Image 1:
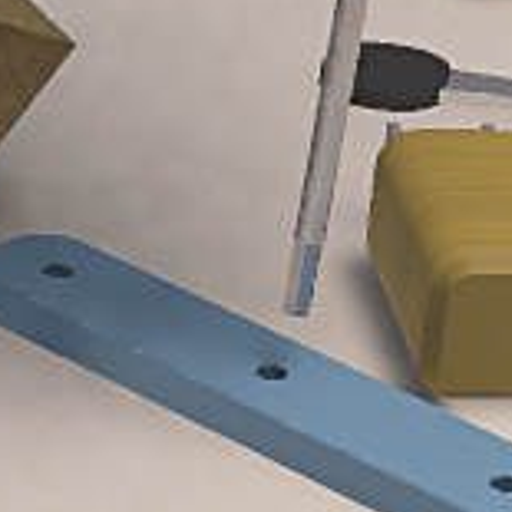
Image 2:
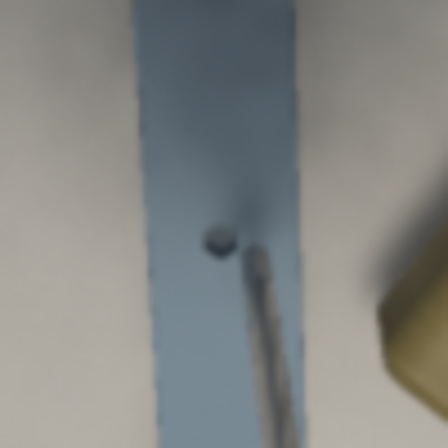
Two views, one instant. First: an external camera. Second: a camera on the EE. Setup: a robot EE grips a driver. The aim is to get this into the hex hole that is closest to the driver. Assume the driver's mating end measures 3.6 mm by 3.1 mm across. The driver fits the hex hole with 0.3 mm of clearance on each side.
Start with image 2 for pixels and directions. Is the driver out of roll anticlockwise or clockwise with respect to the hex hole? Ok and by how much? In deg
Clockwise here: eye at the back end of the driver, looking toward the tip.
Hard to tell from this view: somewhere between 4° clockwise and 29° anticlockwise. A closer look or another angle would help.
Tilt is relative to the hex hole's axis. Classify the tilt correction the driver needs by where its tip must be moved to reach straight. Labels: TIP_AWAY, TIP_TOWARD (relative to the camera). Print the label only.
TIP_AWAY
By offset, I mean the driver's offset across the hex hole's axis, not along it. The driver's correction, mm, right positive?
-3.7 mm
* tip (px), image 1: x=296, y=311
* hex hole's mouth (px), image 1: x=271, y=372
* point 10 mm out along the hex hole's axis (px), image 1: x=279, y=298
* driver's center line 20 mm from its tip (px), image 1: x=323, y=161
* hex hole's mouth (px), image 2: x=220, y=241
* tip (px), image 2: x=254, y=258
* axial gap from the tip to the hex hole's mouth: 7.0 mm
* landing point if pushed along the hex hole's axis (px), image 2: x=254, y=238
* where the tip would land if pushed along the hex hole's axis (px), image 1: x=290, y=363
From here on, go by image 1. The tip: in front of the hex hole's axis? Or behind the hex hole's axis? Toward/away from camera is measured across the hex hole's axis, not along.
behind
